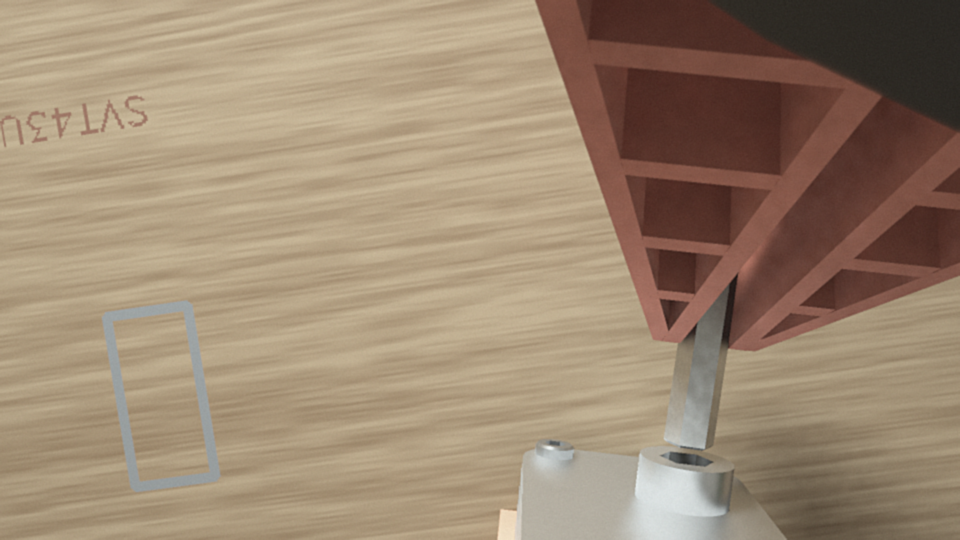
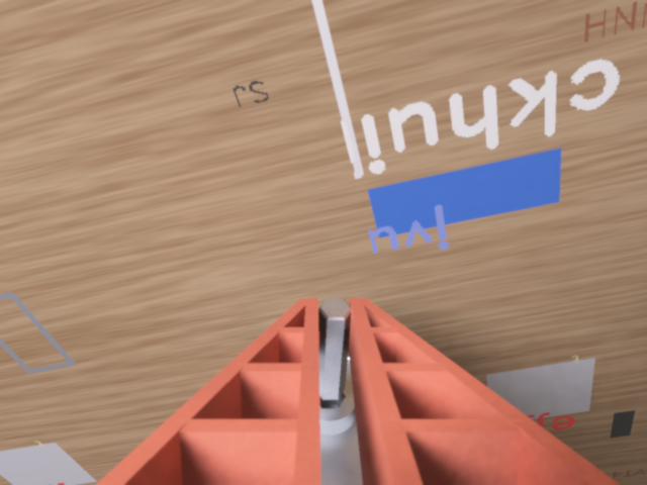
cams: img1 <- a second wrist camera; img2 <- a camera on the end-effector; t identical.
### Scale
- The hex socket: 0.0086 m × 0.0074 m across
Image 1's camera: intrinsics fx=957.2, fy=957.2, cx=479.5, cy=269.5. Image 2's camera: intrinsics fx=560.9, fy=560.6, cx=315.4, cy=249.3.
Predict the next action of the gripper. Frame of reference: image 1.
Shift the grasped hex bit 0.06 cm nearer to the camera. Then slide it straight in.
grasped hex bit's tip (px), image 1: [688, 444]
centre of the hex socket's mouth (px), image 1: [686, 458]
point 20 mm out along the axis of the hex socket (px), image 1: [702, 332]
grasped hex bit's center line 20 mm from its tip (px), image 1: [706, 319]
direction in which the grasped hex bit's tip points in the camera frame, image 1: [-0.13, 0.99, 0.07]
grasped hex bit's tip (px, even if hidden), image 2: [329, 389]
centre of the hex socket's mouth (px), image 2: [329, 396]
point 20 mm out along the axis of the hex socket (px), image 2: [331, 348]
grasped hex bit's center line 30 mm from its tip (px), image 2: [335, 312]
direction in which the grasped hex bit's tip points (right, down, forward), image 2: [-0.03, 0.76, 0.65]
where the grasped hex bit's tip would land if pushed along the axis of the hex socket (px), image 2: [329, 394]
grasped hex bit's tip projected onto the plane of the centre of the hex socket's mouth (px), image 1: [686, 457]

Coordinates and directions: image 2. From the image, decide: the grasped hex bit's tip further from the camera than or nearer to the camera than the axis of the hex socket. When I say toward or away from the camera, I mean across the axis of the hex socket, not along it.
further

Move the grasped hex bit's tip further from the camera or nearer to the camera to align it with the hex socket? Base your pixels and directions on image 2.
nearer

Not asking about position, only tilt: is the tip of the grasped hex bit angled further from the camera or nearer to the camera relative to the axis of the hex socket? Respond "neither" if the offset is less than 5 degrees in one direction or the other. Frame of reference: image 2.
neither
